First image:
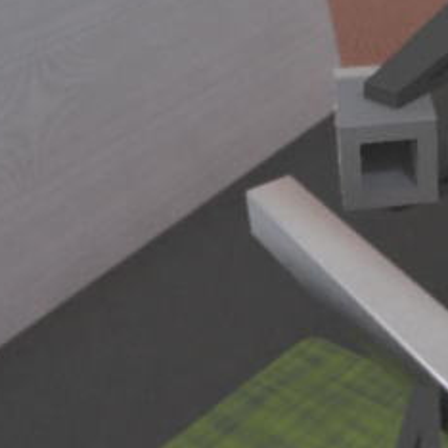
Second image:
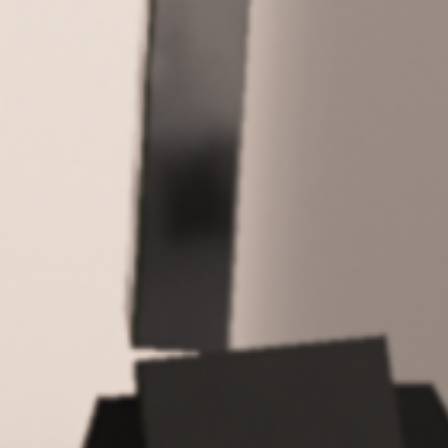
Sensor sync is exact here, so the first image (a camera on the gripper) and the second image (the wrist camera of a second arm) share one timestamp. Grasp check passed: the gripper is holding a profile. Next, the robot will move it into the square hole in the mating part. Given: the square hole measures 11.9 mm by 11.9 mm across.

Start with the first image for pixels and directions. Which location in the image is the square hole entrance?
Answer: (389, 165)
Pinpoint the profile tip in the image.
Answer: (272, 205)
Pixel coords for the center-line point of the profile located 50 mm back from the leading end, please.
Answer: (398, 324)
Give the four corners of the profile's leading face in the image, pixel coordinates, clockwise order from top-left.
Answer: (245, 191), (291, 174), (297, 217), (252, 235)
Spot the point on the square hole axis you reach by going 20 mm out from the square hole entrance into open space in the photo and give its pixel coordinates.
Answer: (400, 224)
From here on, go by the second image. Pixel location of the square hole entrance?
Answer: (251, 349)
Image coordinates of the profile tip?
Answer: (176, 329)
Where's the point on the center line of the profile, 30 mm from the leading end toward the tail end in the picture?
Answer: (192, 32)
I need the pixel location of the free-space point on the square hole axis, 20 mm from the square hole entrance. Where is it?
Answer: (225, 111)
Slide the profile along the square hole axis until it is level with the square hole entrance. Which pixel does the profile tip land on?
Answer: (178, 359)
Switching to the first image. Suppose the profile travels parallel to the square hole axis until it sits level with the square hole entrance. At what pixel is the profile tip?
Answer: (272, 197)
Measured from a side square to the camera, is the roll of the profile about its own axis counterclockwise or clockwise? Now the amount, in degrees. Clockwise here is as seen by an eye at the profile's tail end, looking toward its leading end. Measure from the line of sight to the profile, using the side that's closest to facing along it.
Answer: clockwise, 32 degrees
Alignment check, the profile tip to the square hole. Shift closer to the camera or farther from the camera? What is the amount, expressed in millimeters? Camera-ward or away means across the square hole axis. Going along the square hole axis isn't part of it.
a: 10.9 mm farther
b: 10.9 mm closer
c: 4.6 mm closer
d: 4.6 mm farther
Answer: c
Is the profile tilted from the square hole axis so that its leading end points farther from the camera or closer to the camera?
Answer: farther
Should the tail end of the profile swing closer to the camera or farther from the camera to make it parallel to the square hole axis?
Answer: farther
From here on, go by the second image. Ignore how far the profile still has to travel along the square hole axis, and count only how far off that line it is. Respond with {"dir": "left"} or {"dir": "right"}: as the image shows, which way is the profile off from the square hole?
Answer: {"dir": "left"}
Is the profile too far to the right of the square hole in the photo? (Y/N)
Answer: N
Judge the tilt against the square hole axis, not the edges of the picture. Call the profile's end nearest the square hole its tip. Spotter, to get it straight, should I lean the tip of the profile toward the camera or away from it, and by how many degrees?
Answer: Toward the camera, 25°
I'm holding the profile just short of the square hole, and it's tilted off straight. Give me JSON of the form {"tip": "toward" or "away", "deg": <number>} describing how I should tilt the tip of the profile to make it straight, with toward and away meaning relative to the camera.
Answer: {"tip": "toward", "deg": 25}
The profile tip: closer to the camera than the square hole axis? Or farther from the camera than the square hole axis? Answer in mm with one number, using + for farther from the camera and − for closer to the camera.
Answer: +24.1
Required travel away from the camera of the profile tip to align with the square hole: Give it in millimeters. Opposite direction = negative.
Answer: -24.1
